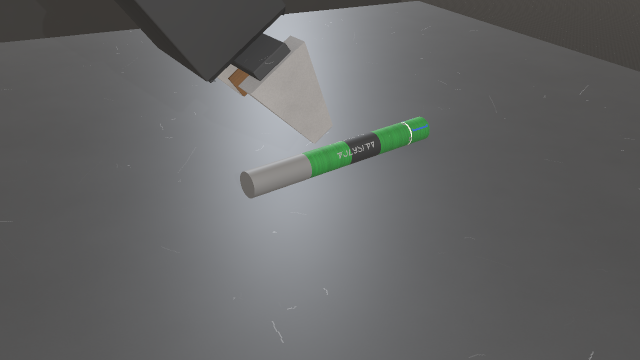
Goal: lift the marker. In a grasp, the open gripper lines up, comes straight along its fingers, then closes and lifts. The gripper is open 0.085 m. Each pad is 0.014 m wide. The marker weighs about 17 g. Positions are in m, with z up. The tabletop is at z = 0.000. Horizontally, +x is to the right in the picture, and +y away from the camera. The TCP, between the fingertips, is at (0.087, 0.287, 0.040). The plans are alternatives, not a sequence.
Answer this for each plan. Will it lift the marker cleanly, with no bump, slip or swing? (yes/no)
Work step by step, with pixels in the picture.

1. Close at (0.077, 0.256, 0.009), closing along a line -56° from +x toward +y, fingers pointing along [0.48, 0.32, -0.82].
Open fingertips: (231, 152) and (302, 207)
Their height above the table: 0.009 m
Way in: clear.
The fingers overlap it by 0.012 m from their tips.
Width at the pads: 0.015 m
Once gripped, the pads press on it head-on.
Weight: about 17 g
Center of mass: (342, 153)
The pads can hold that.
Answer: yes

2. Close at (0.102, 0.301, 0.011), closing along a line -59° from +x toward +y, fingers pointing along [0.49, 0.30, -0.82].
Open fingertips: (277, 123) and (343, 168)
Their height above the table: 0.011 m
Way in: clear.
The fingers overlap it by 0.011 m from their tips.
Width at the pads: 0.016 m
Once gripped, the pads press on it about 5° from head-on.
Weight: about 17 g
Center of mass: (342, 153)
The pads can hold that.
Answer: yes

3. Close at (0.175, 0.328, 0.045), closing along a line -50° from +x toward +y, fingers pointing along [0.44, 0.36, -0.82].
Open fingertips: (373, 64) and (470, 93)
Their height above the table: 0.045 m
Way in: clear.
Between the pads: nothing. They close 0.045 m to the side of it.
Answer: no

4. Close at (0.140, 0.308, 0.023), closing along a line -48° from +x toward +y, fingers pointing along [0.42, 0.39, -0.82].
Open fingertips: (323, 105) and (418, 140)
Their height above the table: 0.023 m
Way in: clear.
Between the pads: nothing. They close 0.003 m short of it.
Answer: no

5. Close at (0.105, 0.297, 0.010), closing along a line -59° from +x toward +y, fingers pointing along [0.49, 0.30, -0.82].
Open fingertips: (281, 125) and (349, 171)
Their height above the table: 0.010 m
Way in: clear.
The fingers overlap it by 0.011 m from their tips.
Width at the pads: 0.015 m
Once gripped, the pads press on it about 5° from head-on.
Weight: about 17 g
Center of mass: (342, 153)
The pads can hold that.
Answer: yes

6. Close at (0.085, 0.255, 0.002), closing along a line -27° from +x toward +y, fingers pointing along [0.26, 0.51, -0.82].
Open fingertips: (218, 174) and (343, 204)
Their height above the table: 0.002 m
Way in: a finger hits the table at (342, 213).
Answer: no
